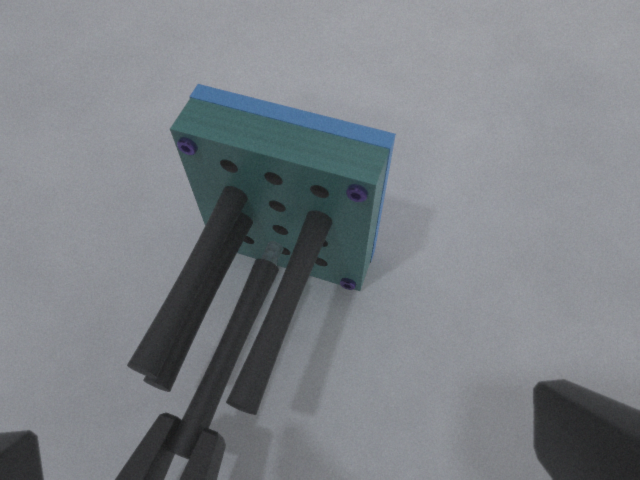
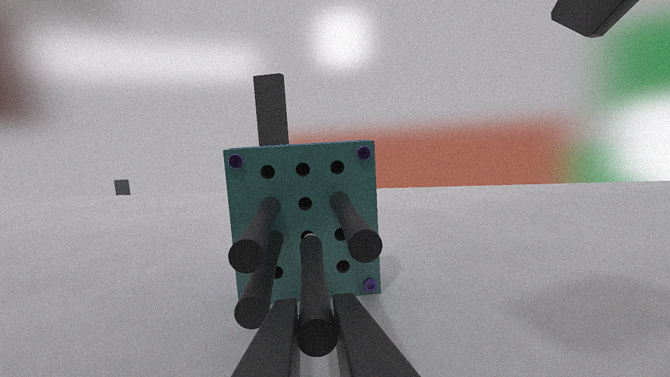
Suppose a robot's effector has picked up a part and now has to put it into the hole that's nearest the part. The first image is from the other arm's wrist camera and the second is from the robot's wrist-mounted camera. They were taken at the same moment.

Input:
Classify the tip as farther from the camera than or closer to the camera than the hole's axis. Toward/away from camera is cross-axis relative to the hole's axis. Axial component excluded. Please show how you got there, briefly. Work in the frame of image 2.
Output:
Image 2: tip at (310, 239), hole at (307, 237)
Image 1: tip at (276, 245), hole at (280, 230)
Let g be the gap along the axis, d the offset away from image 2's camera, and s the offset to the right in image 2
s ≈ 1.3 mm
In image 2 it looks 1.2 mm out along the axis: 0.28 g + 0.96 d - 0.01 s = 1.2
In image 1 it looks 6.0 mm out along the axis: 0.88 g + 0.45 d - 0.13 s = 6.0
Solving: g = 7.5 mm, d = -0.9 mm
Answer: closer
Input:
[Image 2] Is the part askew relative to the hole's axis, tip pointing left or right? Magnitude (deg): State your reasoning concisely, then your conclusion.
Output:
Tip at (310, 239)
50 mm back along its center line: (313, 286)
If it were straight, that would be at (313, 286)
The difference has a component of 0.0 px right
At about 3.21 px/mm, that's 0.0 / 3.21 = 0.0 mm
Its rear end leans asin(0.0 / 50) = 0° that way
Answer: 0°
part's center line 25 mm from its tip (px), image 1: (250, 303)
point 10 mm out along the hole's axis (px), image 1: (270, 251)
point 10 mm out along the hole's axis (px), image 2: (307, 243)
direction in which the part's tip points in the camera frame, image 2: [-0.08, -0.13, 0.99]
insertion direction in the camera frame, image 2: [-0.08, -0.13, 0.99]
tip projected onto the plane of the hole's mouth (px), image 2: (310, 235)
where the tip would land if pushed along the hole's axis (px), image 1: (283, 229)
